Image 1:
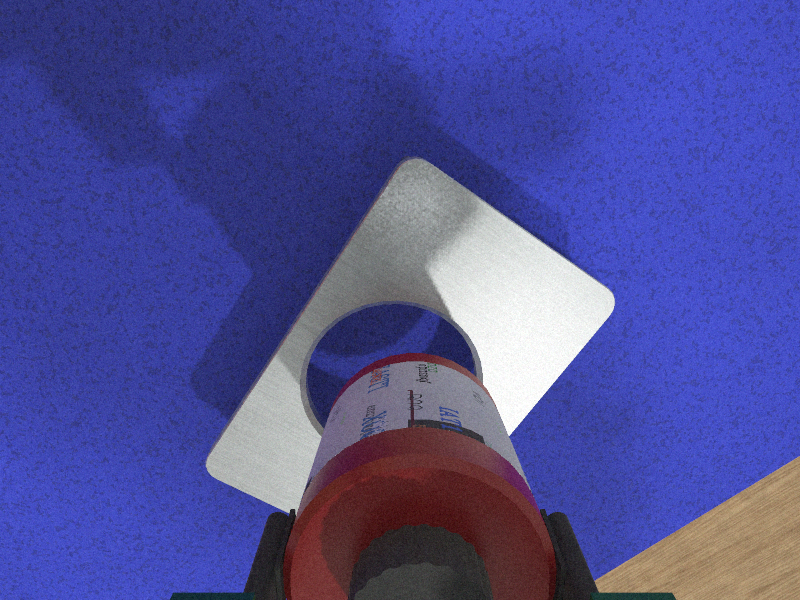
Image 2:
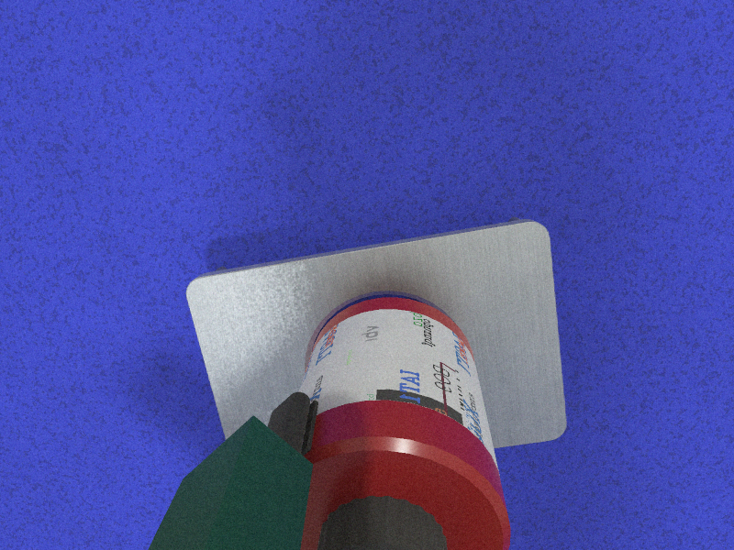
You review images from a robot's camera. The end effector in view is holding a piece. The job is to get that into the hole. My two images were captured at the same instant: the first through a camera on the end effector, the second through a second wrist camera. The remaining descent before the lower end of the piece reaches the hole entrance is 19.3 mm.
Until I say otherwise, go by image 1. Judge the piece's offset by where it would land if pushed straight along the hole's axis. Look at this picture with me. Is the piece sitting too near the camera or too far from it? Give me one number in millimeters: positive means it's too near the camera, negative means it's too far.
-9 mm

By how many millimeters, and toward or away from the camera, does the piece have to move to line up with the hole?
9 mm toward the camera.

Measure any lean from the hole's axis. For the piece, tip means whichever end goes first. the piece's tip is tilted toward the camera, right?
no

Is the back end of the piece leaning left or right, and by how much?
Left, 3°
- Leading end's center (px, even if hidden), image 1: (413,434)
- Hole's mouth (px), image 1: (392,386)
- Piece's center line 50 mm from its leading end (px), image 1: (417,520)
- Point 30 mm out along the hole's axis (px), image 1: (397,432)
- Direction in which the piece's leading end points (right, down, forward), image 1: [0.01, -0.21, 0.98]
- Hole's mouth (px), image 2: (387,370)
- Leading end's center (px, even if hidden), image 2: (392,368)
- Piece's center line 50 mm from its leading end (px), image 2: (386,469)
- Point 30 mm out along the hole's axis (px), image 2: (388,407)
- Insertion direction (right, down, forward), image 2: [0.03, -0.25, 0.97]
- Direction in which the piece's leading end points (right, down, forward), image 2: [0.07, -0.39, 0.92]
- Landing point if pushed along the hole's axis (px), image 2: (391,347)
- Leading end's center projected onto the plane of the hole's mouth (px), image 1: (409,405)
